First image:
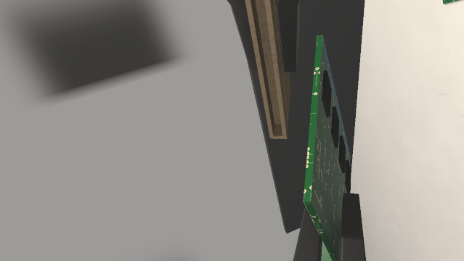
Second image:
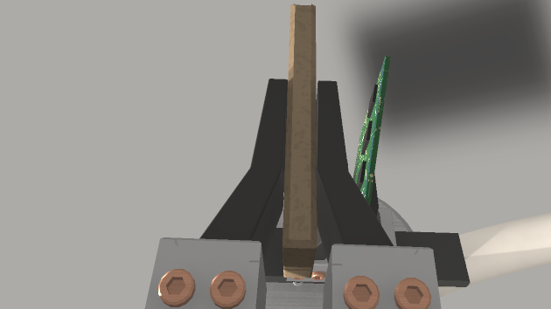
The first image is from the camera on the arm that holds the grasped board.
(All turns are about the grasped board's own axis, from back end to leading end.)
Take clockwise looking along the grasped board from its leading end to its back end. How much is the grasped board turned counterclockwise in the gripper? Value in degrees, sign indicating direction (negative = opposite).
-11

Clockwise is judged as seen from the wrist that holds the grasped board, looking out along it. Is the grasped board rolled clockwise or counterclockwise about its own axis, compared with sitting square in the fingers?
counterclockwise

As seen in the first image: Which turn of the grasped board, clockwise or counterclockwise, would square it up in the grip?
clockwise

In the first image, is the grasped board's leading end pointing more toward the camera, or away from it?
away

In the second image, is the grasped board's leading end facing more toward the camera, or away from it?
toward
